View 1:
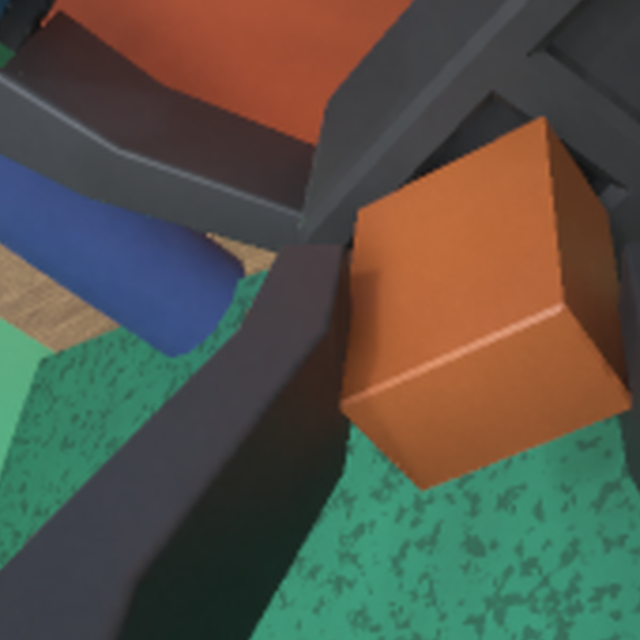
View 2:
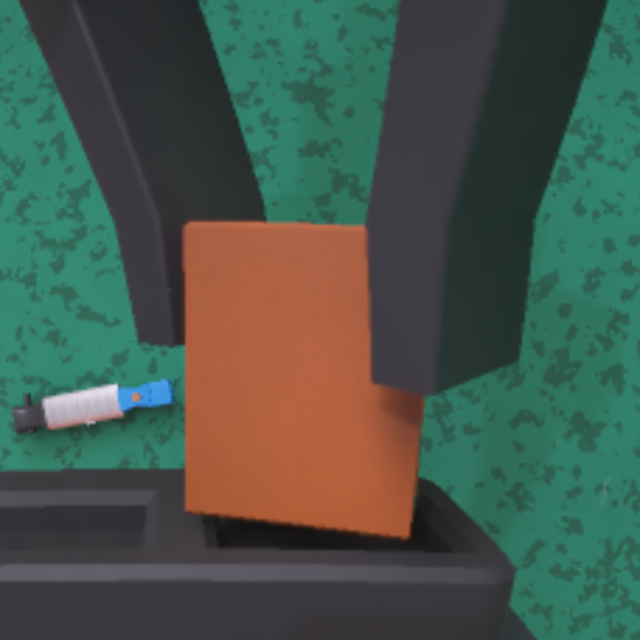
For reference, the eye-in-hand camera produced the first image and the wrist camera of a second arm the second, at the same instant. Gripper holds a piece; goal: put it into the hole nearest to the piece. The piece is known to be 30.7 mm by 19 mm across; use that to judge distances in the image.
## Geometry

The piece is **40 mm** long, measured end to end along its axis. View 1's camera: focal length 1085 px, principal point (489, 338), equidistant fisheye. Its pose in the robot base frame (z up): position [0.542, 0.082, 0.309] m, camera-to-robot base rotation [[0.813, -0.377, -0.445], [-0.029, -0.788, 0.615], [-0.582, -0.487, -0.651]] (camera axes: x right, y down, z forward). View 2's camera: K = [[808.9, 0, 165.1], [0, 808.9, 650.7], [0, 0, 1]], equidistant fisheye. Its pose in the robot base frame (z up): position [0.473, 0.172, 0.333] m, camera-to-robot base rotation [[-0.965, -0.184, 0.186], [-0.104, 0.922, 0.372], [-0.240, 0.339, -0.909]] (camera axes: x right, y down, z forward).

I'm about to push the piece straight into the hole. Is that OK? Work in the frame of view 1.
Not yet. Twist the piece 19° counterclockwise, as seen from its rear end. Shift the piece 5 mm away from the camera. Then push it straight in.
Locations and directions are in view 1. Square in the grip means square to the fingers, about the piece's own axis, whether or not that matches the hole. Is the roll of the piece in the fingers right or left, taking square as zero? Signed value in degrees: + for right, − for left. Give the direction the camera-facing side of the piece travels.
-31
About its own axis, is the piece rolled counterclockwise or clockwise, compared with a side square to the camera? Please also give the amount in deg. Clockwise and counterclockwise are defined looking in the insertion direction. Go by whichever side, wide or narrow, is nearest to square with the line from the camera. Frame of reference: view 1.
30° counterclockwise
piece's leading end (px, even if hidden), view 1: (482, 208)
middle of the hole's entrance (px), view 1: (478, 224)
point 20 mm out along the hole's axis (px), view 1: (478, 313)
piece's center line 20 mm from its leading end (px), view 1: (484, 298)
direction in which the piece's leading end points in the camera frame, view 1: [-0.01, -0.68, 0.73]
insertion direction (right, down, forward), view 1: [-0.01, -0.68, 0.73]
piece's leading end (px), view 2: (306, 506)
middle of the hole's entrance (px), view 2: (330, 517)
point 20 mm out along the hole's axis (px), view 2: (339, 385)
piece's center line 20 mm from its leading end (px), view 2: (313, 369)
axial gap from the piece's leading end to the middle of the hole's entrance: 3 mm
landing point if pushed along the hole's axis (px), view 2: (305, 523)
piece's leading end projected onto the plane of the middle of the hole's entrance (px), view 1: (482, 198)
